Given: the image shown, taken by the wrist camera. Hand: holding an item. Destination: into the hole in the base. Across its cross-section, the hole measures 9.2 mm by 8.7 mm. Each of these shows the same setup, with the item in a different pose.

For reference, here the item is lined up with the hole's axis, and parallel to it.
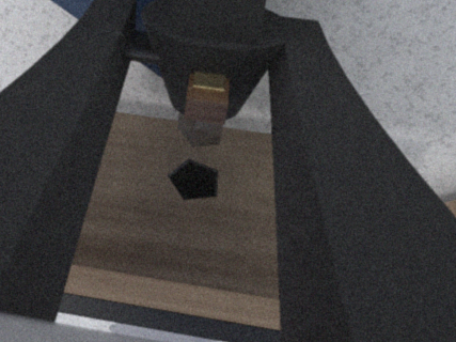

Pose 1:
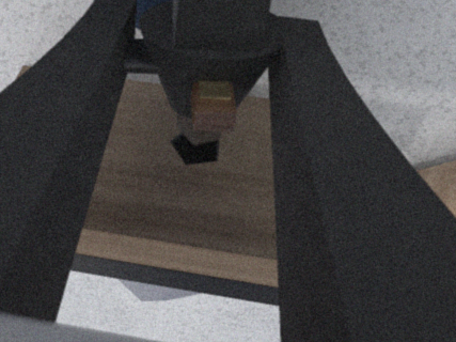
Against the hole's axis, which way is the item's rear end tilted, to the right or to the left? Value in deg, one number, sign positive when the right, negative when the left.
0
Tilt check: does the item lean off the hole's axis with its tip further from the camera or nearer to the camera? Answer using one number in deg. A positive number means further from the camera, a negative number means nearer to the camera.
1
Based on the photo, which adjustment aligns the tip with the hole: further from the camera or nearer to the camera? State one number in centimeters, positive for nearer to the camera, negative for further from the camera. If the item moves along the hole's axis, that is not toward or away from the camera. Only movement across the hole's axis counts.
-0.22
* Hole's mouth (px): (196, 144)
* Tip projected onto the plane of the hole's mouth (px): (196, 154)

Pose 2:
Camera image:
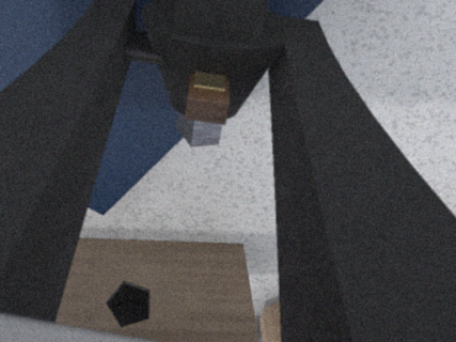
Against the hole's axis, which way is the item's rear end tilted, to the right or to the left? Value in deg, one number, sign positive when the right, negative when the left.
0
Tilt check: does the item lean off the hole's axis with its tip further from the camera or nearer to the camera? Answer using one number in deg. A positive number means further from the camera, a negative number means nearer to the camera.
0
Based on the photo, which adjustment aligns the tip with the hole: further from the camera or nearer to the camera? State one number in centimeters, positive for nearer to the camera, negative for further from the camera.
0.24
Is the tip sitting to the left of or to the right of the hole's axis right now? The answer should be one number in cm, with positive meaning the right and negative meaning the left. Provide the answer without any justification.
1.00
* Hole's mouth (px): (130, 303)
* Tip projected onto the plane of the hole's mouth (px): (177, 297)

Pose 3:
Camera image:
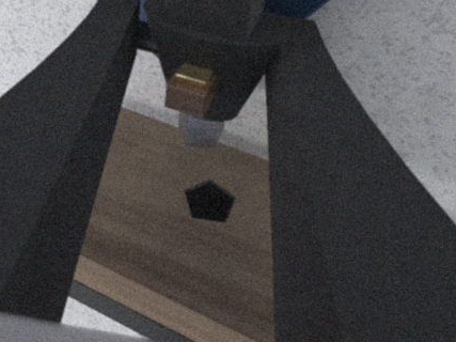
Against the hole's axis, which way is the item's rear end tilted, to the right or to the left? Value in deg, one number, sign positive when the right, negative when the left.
-1
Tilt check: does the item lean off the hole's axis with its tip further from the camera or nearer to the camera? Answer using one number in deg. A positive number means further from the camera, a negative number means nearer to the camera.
-3
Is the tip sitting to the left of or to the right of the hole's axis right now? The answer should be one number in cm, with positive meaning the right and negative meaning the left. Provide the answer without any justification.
-0.33
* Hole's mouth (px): (209, 200)
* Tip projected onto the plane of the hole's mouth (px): (192, 197)
